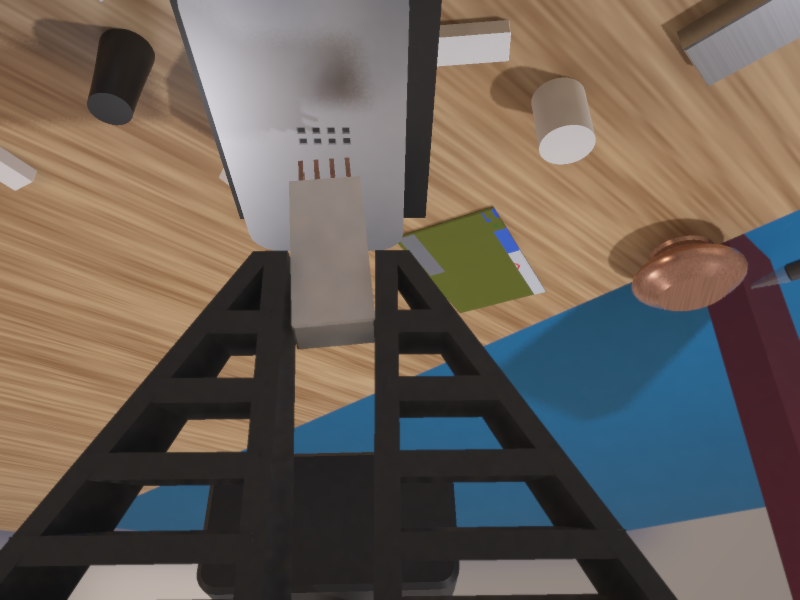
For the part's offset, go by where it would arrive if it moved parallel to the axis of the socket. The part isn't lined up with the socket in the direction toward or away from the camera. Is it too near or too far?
Too near

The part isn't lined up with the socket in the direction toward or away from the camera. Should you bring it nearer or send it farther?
Farther

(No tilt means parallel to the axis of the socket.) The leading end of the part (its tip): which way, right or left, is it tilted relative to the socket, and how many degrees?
Left, 4.8°

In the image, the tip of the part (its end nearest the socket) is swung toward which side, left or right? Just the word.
left

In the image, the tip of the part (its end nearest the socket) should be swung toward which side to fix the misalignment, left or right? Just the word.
right

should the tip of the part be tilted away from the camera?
no
